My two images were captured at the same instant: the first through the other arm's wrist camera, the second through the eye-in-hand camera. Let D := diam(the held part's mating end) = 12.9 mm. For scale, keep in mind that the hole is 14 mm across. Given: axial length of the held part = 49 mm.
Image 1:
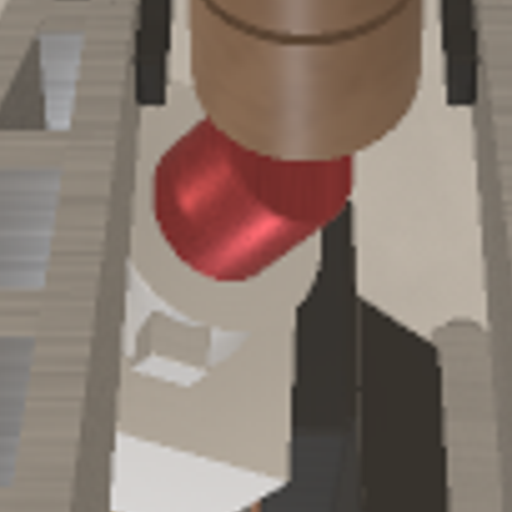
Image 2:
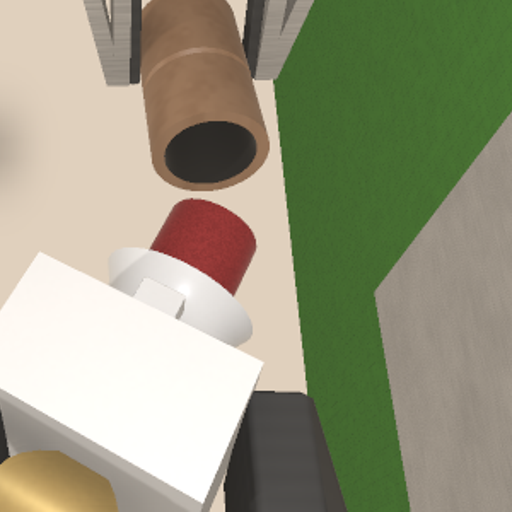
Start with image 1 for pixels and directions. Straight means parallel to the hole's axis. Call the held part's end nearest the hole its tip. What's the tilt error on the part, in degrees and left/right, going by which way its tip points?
32° right

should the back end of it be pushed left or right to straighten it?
right

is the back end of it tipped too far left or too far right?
left

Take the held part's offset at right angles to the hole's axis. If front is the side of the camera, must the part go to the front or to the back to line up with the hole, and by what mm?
To the front, 1.5 mm.

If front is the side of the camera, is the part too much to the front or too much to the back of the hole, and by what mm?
Too much to the back, 1.5 mm.

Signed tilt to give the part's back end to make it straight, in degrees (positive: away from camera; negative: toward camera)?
-9°

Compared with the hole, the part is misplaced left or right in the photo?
Left

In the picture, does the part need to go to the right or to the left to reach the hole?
It needs to go to the right.
